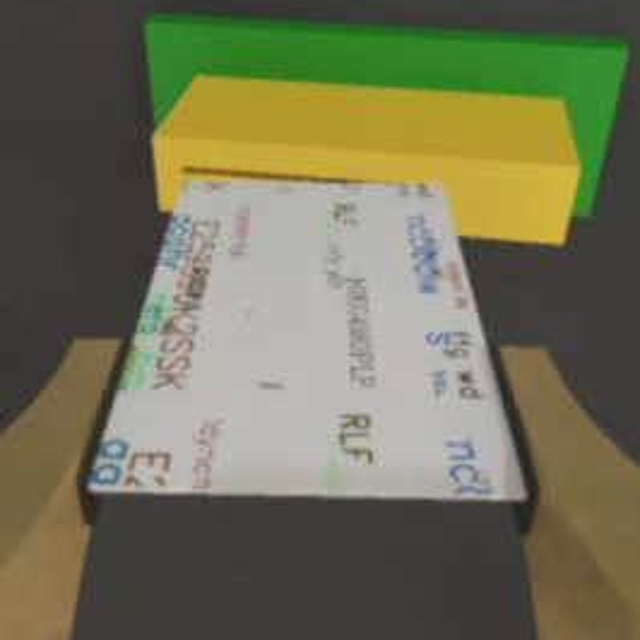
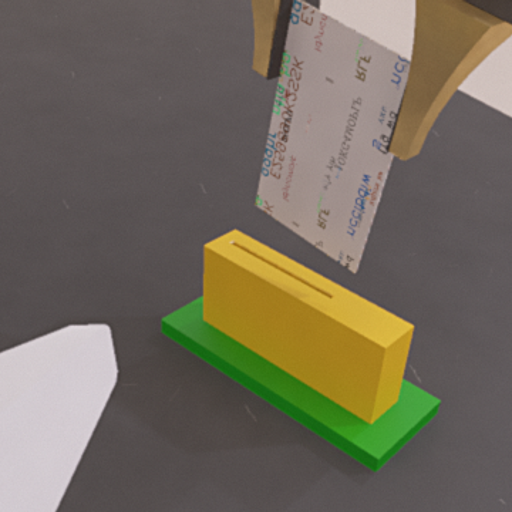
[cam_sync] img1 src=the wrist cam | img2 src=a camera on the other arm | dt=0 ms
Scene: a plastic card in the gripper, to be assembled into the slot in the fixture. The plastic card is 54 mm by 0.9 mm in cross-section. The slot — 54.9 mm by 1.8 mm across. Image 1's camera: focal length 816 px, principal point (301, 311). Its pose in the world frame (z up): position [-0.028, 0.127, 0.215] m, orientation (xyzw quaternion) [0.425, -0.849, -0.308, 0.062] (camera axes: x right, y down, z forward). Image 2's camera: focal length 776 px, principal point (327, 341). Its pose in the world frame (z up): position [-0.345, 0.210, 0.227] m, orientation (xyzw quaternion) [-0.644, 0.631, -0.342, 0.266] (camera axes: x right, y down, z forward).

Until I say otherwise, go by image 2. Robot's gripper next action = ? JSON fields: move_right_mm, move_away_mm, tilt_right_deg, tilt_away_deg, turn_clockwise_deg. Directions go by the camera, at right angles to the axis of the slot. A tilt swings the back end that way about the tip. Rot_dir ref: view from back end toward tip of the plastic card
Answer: {"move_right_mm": -8.6, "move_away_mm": -1.9, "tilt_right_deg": -7, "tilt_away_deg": 4, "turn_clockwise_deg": 0}

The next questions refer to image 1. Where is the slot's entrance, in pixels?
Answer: (296, 180)

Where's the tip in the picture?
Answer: (312, 183)

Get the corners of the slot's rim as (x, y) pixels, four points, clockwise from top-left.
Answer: (183, 167), (414, 185), (413, 192), (183, 174)

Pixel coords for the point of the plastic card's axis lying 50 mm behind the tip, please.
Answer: (310, 323)

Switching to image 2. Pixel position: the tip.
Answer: (304, 238)

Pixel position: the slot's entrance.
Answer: (280, 268)

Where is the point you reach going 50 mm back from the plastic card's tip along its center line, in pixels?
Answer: (331, 127)

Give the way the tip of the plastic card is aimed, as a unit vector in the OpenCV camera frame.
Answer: [-0.22, 0.71, 0.67]

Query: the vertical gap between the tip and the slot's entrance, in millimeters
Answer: 14.5 mm

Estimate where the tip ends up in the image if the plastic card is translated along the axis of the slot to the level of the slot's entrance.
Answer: (301, 267)

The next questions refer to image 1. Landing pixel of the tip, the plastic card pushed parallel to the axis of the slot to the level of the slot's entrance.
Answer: (322, 154)
